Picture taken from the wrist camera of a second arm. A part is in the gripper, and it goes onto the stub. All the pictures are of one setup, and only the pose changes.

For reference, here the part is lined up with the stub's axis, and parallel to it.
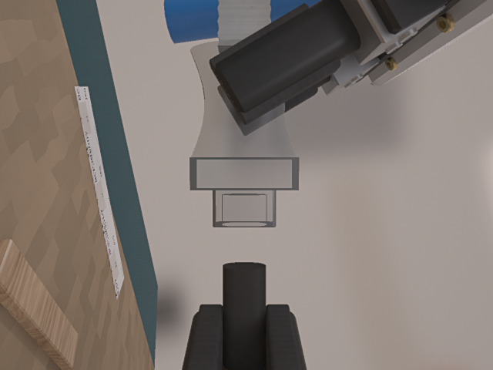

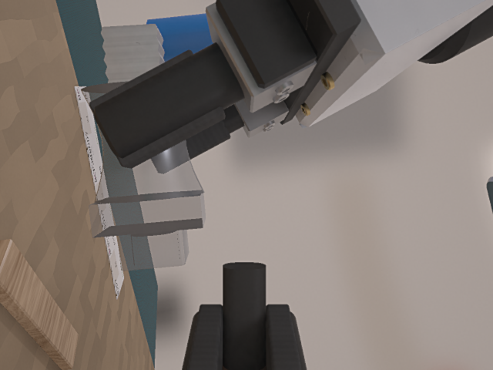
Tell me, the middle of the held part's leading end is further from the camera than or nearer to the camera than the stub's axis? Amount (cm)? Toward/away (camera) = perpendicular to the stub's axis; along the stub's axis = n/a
0.36 cm further
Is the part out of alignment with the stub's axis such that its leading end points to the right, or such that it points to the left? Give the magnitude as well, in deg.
4.9 deg right
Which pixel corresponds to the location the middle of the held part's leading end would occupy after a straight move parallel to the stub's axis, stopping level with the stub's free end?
x=157, y=265

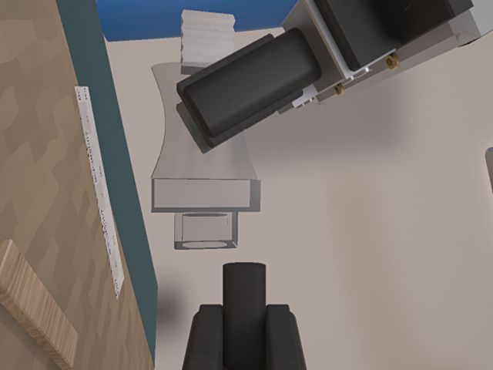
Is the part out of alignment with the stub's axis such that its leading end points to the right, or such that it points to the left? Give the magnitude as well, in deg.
0.8 deg left
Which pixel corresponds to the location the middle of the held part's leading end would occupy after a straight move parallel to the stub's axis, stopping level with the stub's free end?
x=204, y=265

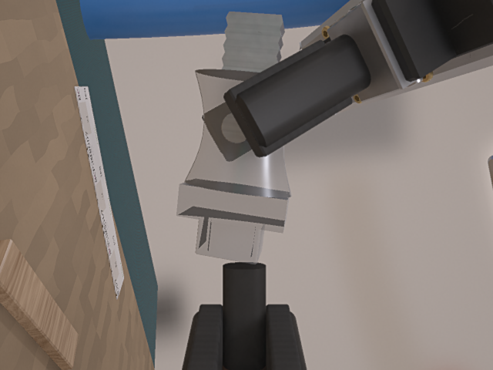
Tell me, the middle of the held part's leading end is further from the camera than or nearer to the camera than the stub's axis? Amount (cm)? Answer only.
0.03 cm further
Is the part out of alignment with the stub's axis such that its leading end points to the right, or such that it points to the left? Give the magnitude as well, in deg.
6.6 deg left
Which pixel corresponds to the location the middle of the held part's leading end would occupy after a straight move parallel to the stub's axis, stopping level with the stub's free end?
x=229, y=265

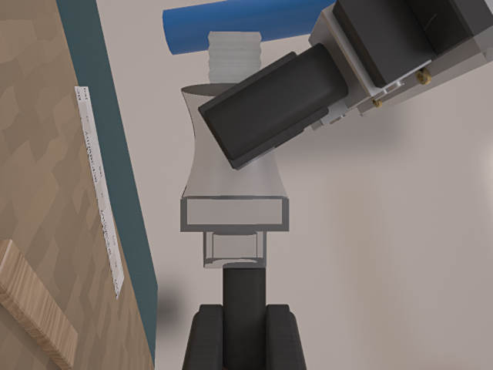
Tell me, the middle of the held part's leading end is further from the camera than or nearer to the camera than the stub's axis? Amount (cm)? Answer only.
0.01 cm further
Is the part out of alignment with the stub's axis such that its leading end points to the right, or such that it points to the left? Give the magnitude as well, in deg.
0.0 deg
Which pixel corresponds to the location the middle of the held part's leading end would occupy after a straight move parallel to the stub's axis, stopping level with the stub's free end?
x=234, y=265

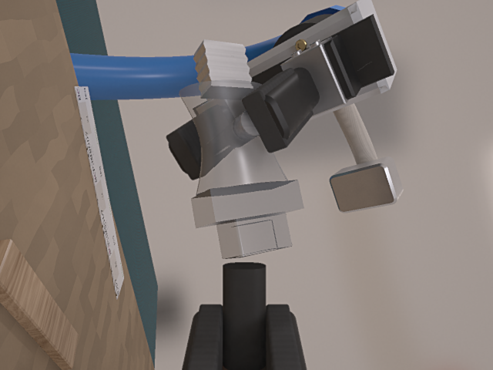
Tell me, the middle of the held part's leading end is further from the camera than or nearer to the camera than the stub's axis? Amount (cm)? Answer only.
0.02 cm further
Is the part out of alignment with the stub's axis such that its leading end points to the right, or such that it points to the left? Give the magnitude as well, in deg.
10.8 deg right
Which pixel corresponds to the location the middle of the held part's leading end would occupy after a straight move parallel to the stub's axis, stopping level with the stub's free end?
x=257, y=265

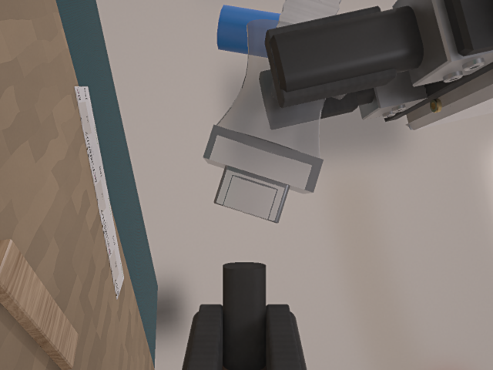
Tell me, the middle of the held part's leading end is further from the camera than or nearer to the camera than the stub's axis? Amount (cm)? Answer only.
0.70 cm nearer
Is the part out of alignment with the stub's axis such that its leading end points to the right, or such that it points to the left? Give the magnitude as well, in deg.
17.7 deg left
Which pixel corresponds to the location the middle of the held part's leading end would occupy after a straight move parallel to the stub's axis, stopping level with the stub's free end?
x=245, y=271

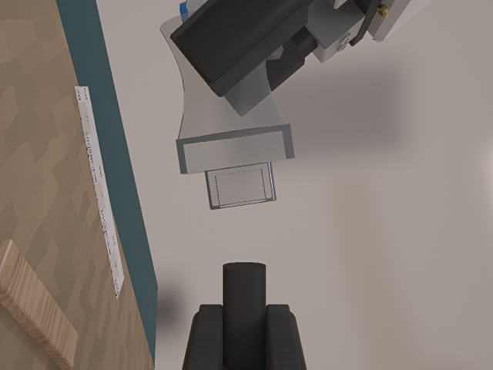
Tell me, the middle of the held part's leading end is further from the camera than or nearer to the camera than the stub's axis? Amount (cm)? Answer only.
0.55 cm nearer
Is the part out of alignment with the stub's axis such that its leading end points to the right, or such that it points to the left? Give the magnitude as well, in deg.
8.2 deg right
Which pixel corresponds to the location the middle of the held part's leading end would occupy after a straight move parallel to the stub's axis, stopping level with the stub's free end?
x=242, y=270
